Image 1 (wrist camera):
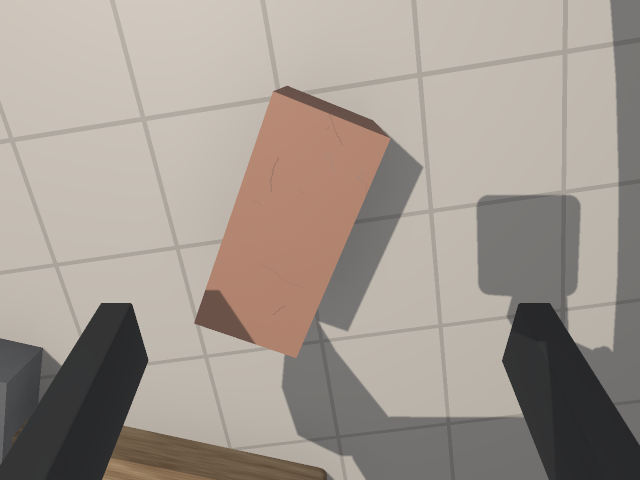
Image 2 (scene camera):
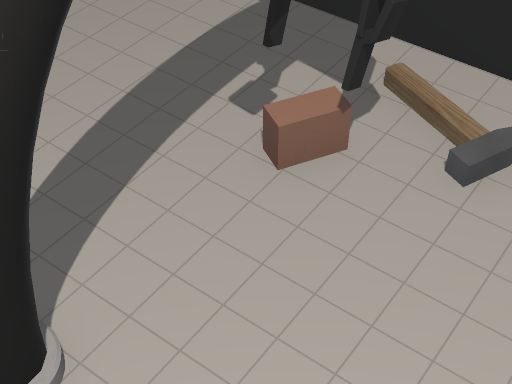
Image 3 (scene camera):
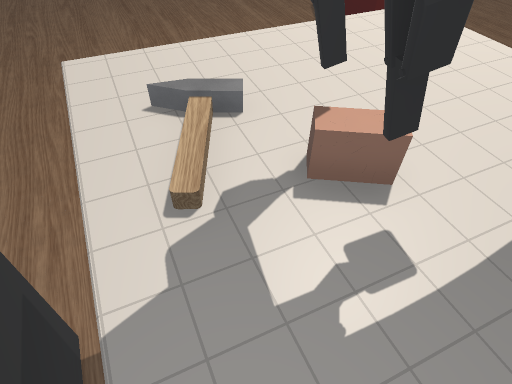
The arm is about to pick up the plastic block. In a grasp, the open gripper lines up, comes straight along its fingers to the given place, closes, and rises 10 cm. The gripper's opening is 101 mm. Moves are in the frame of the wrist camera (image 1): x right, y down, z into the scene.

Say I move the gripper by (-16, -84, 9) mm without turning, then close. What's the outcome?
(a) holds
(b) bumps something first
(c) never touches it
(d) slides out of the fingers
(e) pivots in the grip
c

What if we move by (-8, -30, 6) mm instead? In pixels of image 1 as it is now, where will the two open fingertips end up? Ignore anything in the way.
(119, 225) and (473, 225)

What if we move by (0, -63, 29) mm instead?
(172, 127) and (476, 126)

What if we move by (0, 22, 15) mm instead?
(158, 394) and (490, 395)

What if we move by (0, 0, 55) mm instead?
(192, 306) and (454, 306)

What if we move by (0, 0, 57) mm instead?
(193, 305) and (453, 305)
